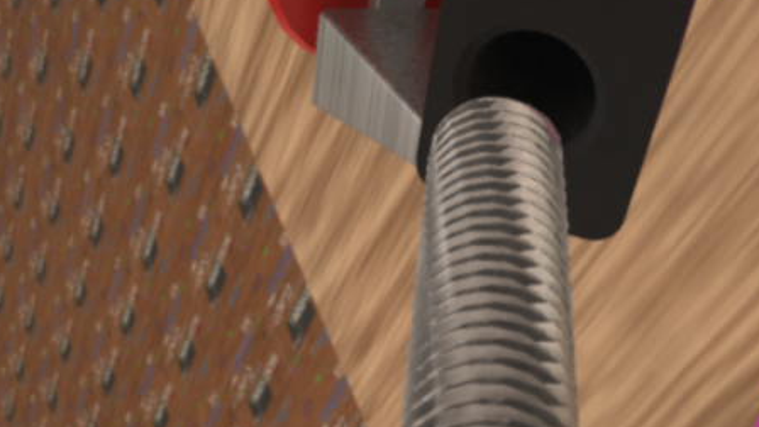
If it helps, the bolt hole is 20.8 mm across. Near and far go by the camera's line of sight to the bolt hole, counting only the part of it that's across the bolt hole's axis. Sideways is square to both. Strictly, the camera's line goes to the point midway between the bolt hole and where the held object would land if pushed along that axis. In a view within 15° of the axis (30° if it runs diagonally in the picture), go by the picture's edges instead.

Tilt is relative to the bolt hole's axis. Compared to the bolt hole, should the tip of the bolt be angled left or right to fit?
Right.
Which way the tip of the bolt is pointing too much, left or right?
It points too much to the left.
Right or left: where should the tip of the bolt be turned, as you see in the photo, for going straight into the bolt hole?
right
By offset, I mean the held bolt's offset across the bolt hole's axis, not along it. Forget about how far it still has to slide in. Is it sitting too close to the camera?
No
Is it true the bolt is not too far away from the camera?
No
